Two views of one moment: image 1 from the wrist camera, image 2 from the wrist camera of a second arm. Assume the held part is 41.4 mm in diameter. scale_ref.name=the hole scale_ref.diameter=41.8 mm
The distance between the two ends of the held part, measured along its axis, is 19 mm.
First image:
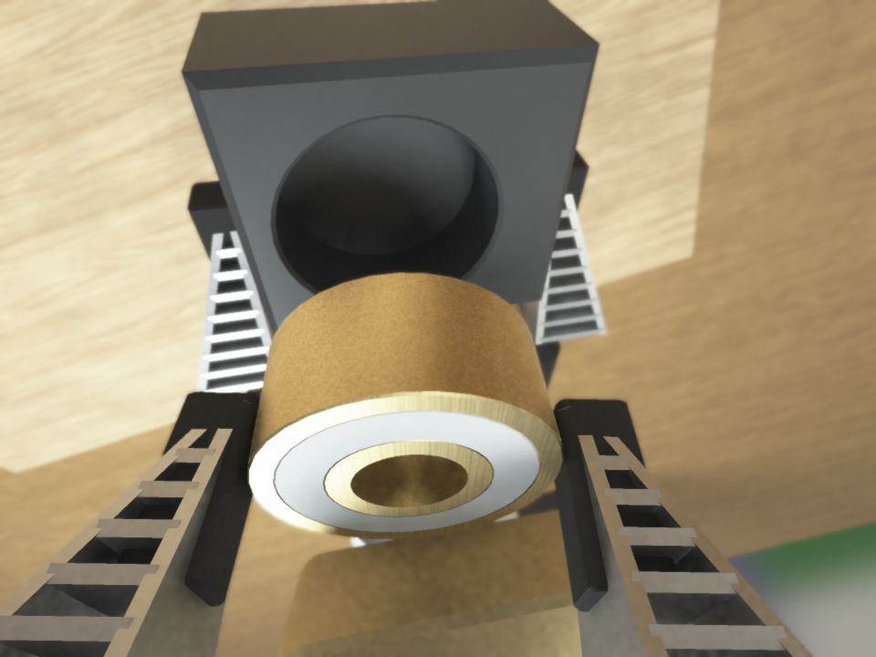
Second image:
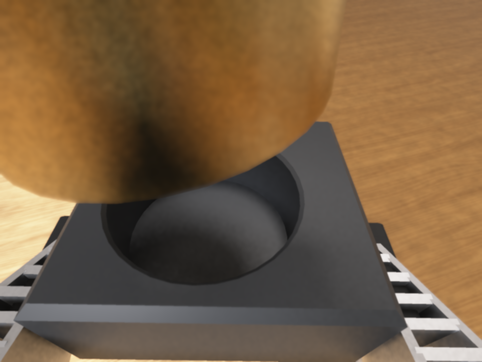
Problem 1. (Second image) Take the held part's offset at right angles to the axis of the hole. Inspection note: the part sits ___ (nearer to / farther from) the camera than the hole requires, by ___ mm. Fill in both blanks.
Nearer to, 5.8 mm

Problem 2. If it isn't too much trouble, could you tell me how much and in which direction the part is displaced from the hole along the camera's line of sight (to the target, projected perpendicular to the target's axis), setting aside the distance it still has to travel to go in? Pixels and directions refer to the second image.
5.8 mm toward the camera

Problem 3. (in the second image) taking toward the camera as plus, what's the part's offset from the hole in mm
+5.8 mm

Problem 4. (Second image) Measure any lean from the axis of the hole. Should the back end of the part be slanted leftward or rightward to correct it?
It should be slanted rightward.

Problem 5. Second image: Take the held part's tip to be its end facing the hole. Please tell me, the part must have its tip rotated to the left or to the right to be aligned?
To the left.

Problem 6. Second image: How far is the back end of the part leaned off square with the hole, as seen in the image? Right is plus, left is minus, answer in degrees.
-7°

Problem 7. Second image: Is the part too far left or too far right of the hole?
left

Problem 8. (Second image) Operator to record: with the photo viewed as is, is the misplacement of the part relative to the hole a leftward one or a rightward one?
Leftward

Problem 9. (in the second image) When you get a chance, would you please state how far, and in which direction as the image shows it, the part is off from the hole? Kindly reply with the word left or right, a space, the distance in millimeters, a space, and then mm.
left 3.9 mm
